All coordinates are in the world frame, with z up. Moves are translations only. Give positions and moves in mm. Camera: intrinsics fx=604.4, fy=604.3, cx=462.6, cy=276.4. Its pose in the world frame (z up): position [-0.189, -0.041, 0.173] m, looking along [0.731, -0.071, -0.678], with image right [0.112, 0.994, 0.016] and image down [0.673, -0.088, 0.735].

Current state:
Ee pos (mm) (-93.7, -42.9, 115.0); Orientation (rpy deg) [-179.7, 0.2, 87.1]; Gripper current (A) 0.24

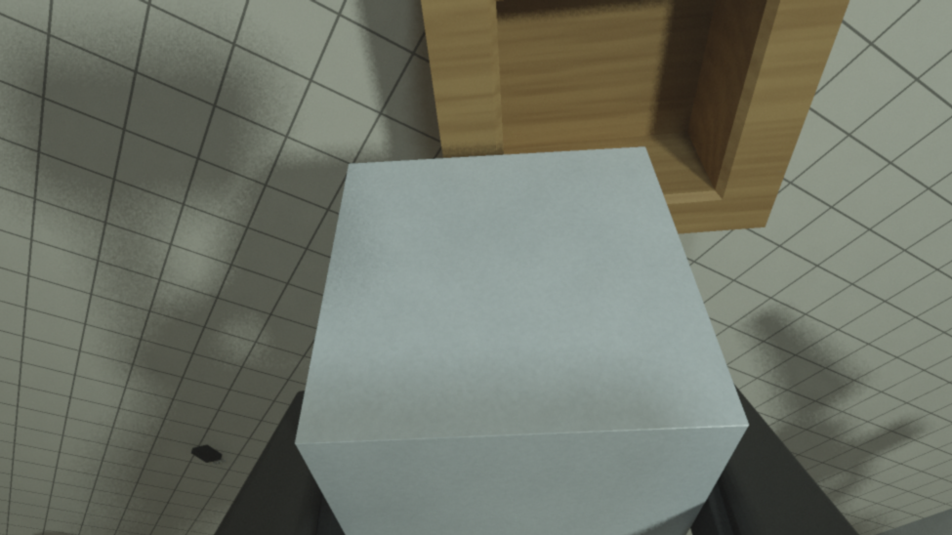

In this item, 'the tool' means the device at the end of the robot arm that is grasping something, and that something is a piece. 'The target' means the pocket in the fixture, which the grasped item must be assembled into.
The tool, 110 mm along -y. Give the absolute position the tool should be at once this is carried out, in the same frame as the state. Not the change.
(-93.7, -152.9, 115.0)

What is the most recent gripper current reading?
0.24 A
